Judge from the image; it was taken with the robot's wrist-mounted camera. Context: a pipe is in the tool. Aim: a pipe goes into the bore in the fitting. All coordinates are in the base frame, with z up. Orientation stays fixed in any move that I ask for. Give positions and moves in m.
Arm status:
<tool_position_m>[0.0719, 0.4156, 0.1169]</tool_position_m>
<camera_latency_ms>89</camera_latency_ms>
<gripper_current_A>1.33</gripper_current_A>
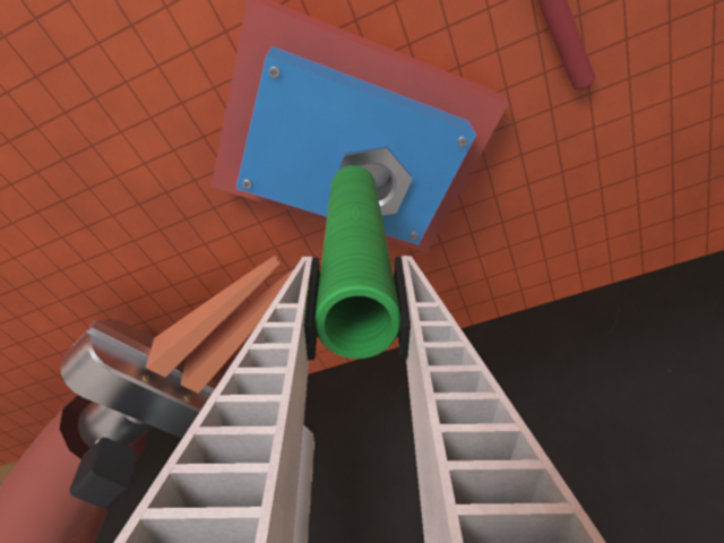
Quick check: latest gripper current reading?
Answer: 1.33 A
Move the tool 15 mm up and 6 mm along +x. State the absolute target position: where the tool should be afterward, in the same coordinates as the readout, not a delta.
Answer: [0.0779, 0.4156, 0.1319]
